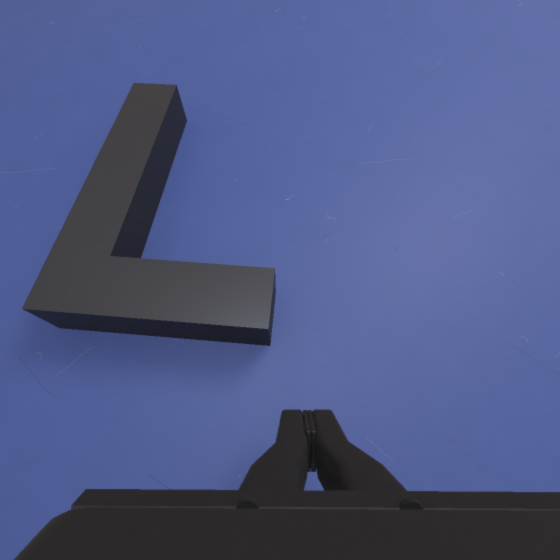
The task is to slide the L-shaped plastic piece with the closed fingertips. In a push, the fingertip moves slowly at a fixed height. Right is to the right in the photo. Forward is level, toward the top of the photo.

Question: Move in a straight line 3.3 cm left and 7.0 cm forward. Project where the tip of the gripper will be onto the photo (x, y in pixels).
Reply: [233, 270]

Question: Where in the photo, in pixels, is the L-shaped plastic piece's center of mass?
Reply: [144, 221]

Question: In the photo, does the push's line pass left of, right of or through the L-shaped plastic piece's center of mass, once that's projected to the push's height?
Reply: Right of it

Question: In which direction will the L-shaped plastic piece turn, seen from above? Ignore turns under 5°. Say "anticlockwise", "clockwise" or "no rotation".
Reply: anticlockwise
